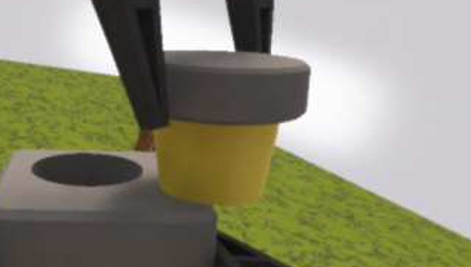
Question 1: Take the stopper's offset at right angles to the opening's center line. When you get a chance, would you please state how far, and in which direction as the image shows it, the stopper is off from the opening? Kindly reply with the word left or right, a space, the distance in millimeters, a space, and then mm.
right 30.9 mm
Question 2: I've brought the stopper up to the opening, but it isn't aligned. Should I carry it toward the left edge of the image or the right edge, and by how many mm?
The left edge, 30.9 mm
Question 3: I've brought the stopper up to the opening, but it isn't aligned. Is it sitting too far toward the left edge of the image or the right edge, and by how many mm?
The right edge, 30.9 mm
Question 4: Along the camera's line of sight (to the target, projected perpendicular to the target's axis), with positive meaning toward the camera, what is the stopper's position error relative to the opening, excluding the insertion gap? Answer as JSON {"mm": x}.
{"mm": 10.8}
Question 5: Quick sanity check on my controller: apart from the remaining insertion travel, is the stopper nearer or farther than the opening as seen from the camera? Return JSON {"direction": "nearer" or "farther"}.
{"direction": "nearer"}
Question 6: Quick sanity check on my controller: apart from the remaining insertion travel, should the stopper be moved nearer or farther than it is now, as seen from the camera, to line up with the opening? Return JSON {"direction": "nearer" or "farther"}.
{"direction": "farther"}
